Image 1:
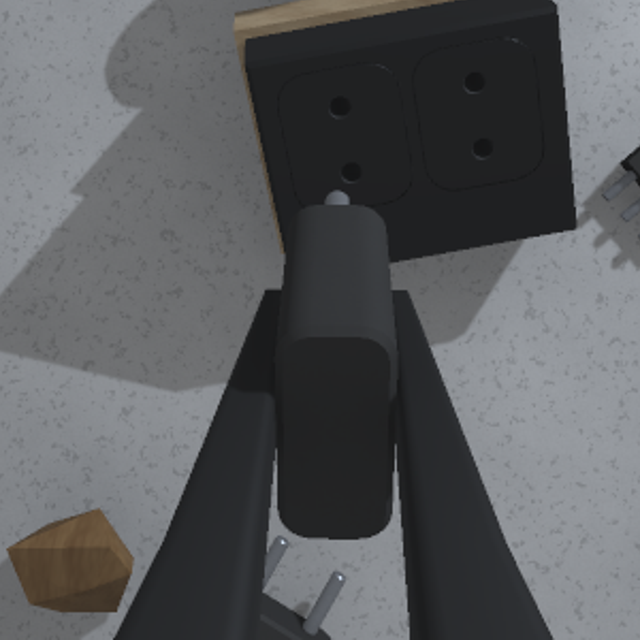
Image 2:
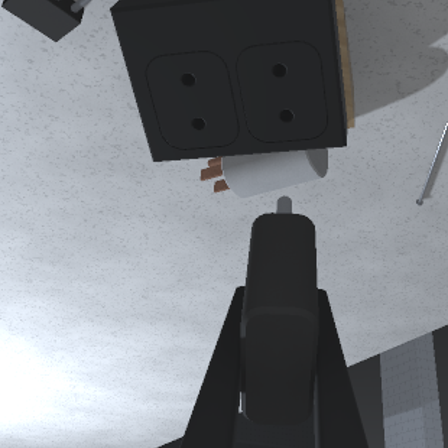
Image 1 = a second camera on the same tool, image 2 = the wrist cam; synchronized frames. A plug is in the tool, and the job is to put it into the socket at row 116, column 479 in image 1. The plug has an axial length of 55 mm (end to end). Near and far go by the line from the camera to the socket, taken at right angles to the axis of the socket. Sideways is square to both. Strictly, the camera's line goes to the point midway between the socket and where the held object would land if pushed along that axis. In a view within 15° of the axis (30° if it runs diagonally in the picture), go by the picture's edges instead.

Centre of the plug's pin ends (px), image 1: (337,245)
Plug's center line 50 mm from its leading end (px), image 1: (335,416)
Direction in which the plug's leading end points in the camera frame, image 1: [0.02, -0.37, 0.93]
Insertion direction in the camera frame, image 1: [-0.06, -0.36, 0.93]
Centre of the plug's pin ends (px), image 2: (283,228)
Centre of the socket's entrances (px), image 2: (193,102)
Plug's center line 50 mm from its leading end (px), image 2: (278,354)
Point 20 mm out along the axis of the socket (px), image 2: (181,125)
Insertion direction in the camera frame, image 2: [0.09, -0.53, 0.85]
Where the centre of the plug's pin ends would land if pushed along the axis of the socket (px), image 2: (302,117)
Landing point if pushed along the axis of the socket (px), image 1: (316,108)
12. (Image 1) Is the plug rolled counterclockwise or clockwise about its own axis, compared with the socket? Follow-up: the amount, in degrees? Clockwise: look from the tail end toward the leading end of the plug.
Clockwise, 10 deg
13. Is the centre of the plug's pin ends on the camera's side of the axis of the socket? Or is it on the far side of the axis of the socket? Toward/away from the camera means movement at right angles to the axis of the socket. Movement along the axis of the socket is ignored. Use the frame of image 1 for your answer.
Camera's side
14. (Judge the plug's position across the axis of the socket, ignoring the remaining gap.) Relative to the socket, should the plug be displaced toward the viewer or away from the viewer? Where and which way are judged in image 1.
Away from the viewer
